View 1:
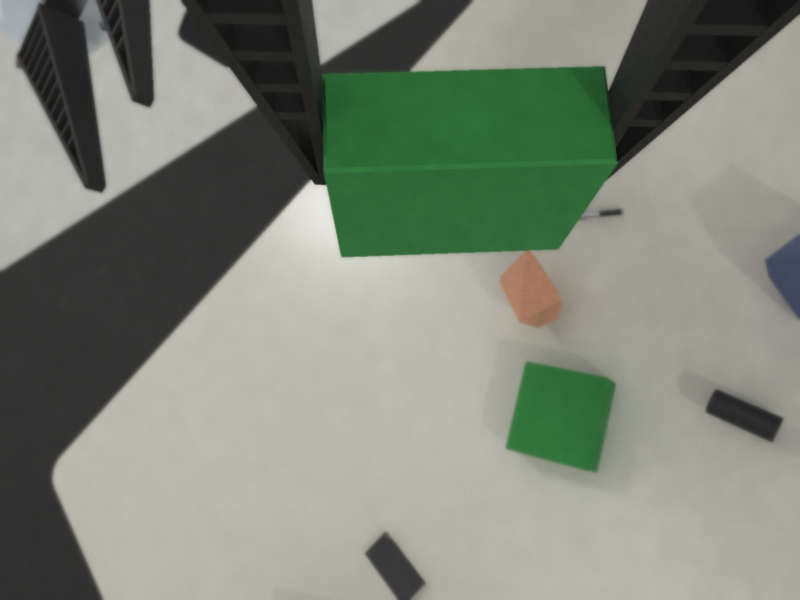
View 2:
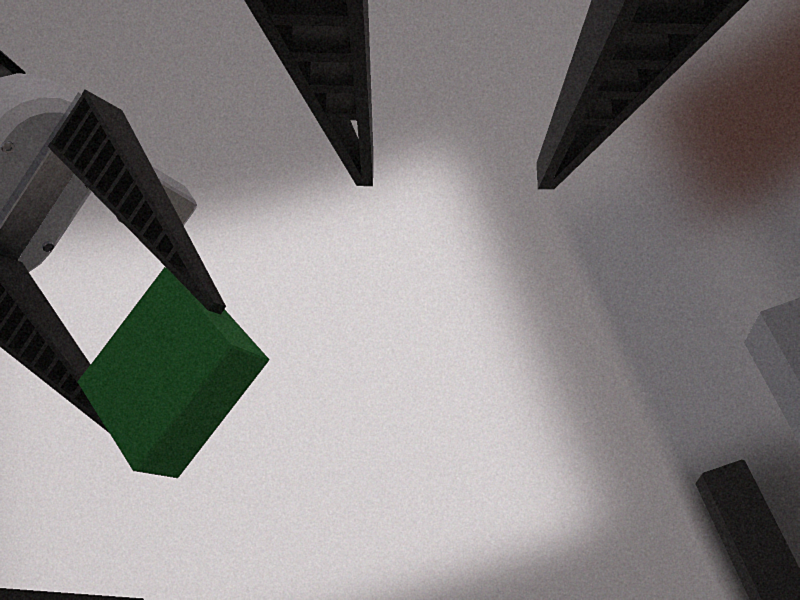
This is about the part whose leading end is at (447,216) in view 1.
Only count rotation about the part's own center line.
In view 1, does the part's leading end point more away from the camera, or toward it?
Away
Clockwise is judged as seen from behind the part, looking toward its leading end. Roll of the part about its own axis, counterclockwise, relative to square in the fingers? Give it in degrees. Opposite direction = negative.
3
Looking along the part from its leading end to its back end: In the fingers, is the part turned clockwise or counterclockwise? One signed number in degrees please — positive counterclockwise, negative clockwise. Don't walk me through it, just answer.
-3
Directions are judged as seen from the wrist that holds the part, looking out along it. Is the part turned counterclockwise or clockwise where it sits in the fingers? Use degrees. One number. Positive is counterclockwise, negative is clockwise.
3
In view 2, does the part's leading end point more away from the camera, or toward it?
Toward
